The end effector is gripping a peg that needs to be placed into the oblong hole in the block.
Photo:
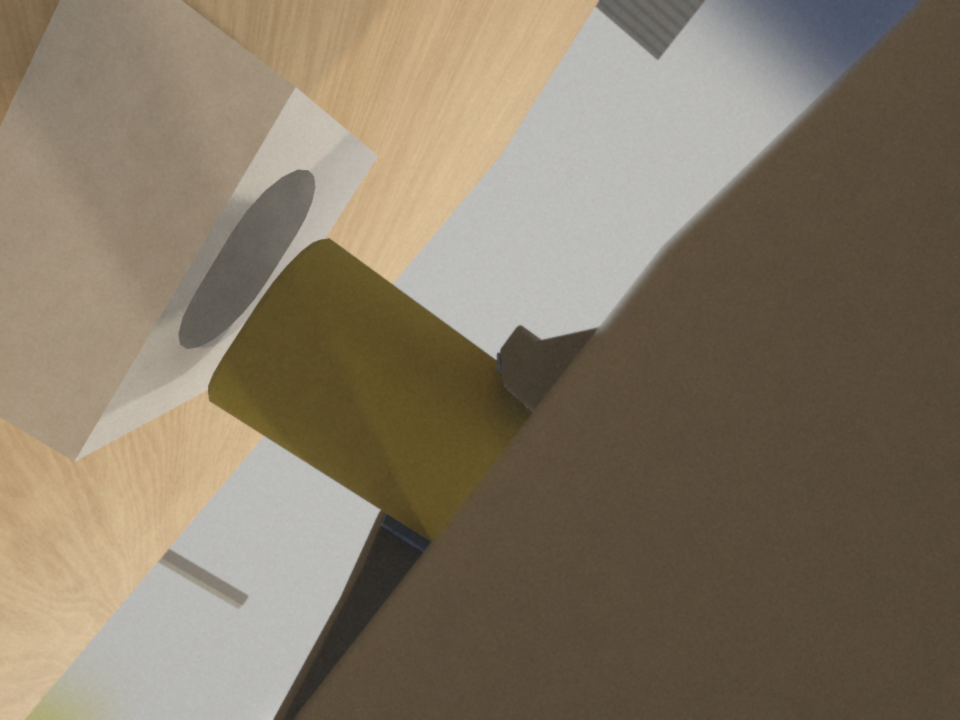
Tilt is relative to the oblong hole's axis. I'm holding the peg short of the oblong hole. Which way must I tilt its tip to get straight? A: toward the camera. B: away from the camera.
B
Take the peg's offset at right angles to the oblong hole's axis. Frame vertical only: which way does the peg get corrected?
Toward the top
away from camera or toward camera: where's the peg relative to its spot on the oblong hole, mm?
away from camera, 4.6 mm
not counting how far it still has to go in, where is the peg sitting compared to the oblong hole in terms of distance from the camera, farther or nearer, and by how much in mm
farther, 4.6 mm
